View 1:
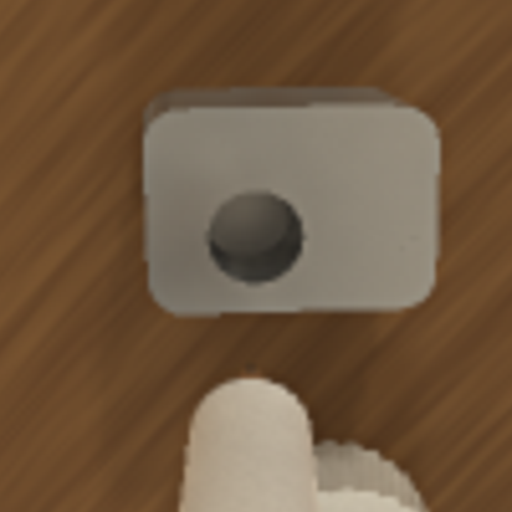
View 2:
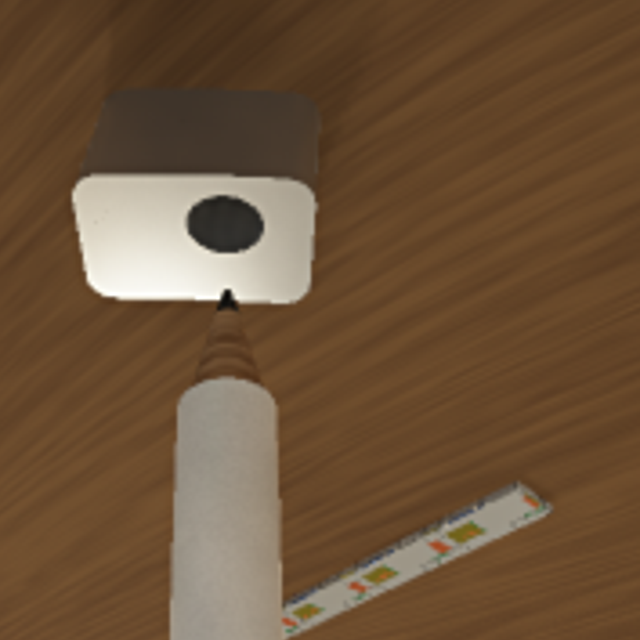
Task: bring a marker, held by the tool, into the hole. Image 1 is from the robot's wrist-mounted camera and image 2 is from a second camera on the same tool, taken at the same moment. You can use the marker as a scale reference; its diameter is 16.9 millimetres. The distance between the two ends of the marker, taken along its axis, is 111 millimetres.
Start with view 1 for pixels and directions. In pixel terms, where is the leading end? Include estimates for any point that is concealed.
(251, 372)

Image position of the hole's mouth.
(255, 237)

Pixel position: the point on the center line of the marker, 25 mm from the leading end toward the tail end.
(250, 423)

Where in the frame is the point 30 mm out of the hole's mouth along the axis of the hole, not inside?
(271, 274)

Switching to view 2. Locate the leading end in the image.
(227, 291)

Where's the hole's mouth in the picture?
(224, 225)

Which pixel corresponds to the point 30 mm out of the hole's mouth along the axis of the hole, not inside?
(211, 313)

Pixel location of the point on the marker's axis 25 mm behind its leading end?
(227, 388)

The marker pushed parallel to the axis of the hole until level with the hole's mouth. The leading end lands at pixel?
(242, 177)

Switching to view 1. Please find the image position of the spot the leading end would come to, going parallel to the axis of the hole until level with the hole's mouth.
(234, 311)

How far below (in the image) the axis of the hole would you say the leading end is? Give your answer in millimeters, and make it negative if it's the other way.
14.2

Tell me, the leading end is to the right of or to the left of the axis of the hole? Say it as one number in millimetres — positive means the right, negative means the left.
-4.0

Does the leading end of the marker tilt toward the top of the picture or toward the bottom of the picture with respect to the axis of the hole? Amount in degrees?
0°

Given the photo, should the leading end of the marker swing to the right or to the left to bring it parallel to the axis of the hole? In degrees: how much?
5° left
